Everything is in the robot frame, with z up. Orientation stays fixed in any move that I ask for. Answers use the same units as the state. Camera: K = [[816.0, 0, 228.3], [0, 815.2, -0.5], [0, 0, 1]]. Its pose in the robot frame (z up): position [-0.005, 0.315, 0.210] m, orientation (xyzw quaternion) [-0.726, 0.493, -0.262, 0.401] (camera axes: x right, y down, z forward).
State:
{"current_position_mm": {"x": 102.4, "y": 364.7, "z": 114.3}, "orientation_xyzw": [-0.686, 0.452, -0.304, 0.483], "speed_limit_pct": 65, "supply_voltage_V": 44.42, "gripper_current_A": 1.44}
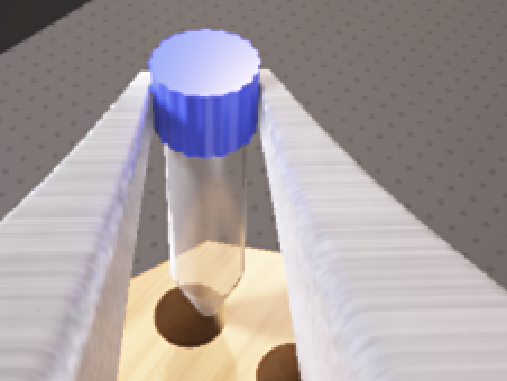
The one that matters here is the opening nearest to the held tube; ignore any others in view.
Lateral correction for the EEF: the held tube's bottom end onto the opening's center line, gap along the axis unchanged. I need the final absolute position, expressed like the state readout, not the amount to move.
{"x": 100.7, "y": 368.2, "z": 114.3}

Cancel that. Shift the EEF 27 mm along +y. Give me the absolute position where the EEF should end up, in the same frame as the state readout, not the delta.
{"x": 102.4, "y": 391.7, "z": 114.3}

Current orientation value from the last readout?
[-0.686, 0.452, -0.304, 0.483]
